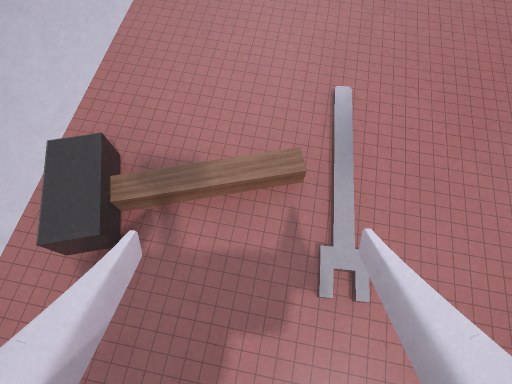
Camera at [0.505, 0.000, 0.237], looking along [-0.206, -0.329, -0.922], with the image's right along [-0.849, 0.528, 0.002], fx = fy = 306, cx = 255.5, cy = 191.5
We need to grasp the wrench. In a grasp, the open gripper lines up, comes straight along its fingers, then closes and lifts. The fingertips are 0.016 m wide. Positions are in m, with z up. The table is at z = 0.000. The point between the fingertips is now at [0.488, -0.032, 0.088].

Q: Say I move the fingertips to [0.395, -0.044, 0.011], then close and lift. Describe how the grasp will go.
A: It's held firmly, and lifts cleanly.

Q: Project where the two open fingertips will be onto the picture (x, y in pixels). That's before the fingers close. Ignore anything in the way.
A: [275, 191] and [410, 190]

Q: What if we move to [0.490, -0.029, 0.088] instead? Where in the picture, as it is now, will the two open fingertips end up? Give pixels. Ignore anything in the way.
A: [137, 249] and [360, 246]

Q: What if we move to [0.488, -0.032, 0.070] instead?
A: [151, 250] and [350, 248]

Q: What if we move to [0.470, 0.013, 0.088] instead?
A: [216, 302] and [453, 299]

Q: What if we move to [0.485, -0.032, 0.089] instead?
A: [145, 239] and [365, 237]

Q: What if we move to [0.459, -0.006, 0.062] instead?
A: [221, 264] and [414, 262]

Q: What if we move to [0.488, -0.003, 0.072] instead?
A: [173, 297] and [385, 294]

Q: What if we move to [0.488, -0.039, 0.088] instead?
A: [133, 229] and [350, 227]

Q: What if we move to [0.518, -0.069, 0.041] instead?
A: [99, 235] and [265, 233]
